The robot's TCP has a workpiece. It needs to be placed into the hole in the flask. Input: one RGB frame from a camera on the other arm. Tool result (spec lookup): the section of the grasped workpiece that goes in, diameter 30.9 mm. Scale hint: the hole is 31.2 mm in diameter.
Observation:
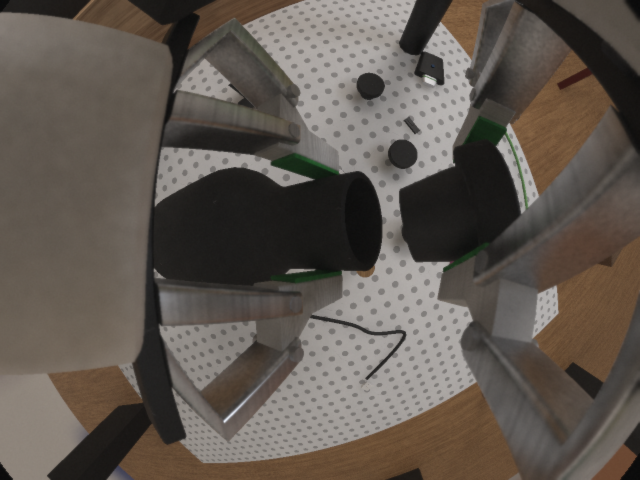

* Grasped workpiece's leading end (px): (410, 225)
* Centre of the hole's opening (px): (365, 220)
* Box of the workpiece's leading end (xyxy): [398, 188, 419, 262]
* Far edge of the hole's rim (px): (380, 220)
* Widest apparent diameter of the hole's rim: 87 px
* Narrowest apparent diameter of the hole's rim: 35 px
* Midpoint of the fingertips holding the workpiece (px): (463, 214)
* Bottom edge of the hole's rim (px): (368, 263)
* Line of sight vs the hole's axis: 66.5 deg
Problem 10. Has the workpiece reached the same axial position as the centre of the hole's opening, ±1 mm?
No
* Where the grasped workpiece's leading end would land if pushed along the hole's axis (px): (369, 227)
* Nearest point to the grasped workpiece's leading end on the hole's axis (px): (407, 217)
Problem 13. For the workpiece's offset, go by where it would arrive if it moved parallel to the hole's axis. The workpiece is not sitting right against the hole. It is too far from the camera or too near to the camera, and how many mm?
Too far from the camera, by 3.2 mm.
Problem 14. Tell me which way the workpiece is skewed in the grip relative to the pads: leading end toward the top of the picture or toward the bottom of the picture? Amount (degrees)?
Down, 15.8 deg
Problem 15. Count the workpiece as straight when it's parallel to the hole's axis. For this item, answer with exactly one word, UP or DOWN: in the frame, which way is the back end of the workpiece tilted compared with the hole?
UP
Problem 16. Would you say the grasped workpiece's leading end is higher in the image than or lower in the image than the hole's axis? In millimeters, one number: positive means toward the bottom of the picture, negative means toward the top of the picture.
2.7
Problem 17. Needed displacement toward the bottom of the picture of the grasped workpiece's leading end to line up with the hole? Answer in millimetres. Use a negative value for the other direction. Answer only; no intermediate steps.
-2.7
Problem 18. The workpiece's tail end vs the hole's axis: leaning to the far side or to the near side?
Far side
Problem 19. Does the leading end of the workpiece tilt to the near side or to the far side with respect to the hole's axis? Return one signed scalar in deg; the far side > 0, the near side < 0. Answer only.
-3.1
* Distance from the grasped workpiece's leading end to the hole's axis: 4.2 mm
